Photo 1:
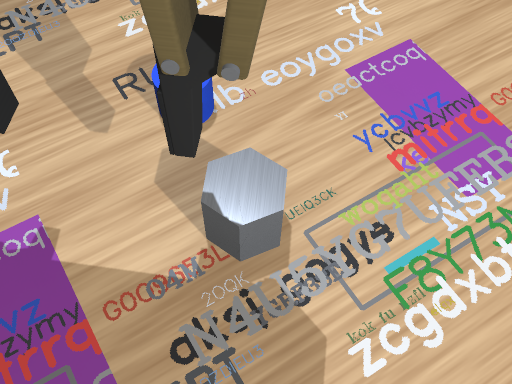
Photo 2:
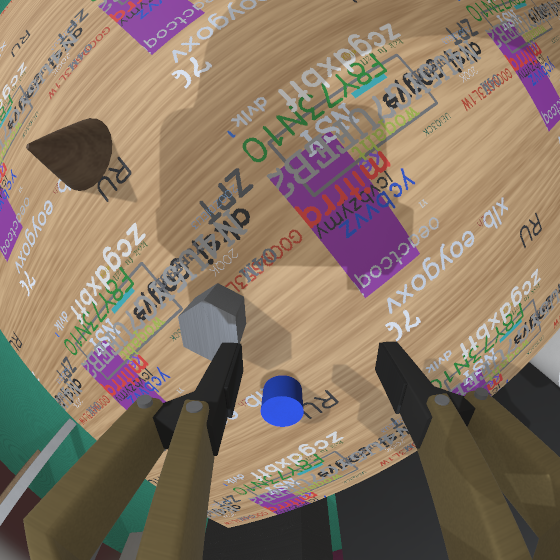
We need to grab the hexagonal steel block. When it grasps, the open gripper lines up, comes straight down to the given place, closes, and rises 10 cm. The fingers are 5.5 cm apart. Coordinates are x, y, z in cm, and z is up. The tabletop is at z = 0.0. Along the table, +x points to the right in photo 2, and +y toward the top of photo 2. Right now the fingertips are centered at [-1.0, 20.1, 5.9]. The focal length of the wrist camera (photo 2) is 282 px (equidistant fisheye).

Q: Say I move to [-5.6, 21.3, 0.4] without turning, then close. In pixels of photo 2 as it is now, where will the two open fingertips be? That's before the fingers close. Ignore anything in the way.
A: [179, 287] and [271, 288]

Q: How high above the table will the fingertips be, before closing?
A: 0.4 cm

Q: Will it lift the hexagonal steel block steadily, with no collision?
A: No
